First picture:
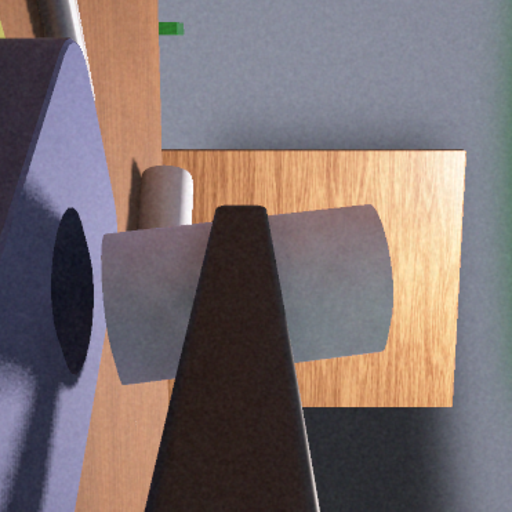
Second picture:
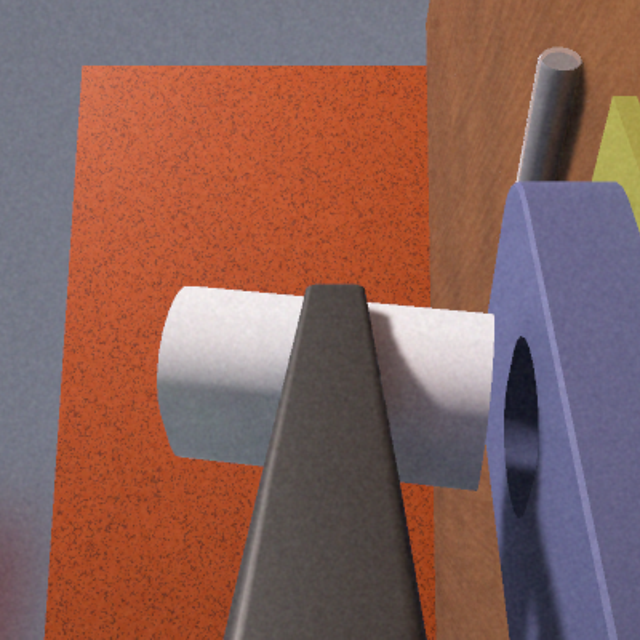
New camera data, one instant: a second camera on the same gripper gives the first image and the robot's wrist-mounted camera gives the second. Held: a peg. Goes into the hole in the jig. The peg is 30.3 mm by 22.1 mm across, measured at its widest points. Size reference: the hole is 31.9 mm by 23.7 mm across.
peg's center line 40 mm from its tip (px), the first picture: x=333, y=283
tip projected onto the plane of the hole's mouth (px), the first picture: x=81, y=310
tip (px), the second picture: x=484, y=403
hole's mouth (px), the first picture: x=74, y=291
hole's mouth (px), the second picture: x=519, y=427
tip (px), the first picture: x=115, y=310
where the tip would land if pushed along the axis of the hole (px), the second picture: x=524, y=403
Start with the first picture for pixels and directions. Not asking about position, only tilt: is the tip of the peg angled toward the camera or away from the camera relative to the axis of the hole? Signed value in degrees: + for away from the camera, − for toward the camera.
-4
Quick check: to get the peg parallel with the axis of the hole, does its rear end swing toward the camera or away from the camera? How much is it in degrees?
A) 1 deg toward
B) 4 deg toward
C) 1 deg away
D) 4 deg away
B
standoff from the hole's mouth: 0.6 cm
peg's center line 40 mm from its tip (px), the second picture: x=232, y=377
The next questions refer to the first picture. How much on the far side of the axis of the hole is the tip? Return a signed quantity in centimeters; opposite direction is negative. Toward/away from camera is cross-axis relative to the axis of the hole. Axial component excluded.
0.5
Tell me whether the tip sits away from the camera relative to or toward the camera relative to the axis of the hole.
away
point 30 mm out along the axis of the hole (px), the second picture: x=330, y=427
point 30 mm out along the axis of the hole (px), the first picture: x=247, y=291
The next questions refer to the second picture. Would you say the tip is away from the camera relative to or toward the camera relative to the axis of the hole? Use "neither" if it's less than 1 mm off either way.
toward
